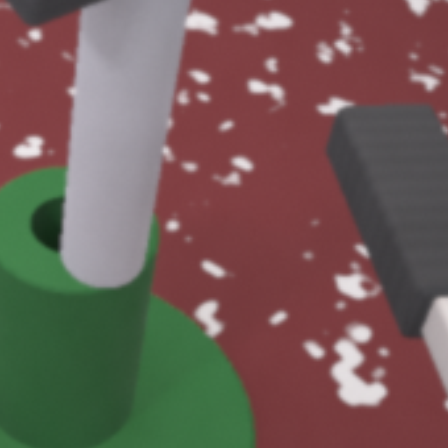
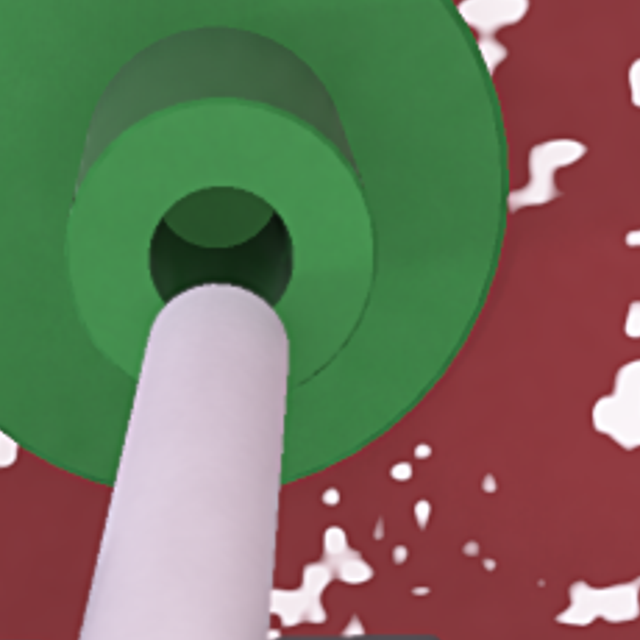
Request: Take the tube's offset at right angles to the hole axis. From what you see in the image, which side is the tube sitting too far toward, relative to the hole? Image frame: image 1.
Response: The right

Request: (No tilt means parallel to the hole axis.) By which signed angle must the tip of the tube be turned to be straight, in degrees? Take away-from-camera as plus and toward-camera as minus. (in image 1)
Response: -6°

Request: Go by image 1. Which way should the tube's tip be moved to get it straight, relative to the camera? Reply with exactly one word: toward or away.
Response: toward

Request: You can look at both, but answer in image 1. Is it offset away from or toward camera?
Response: Toward

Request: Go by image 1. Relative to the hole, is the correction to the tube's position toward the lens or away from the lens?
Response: Away from the lens
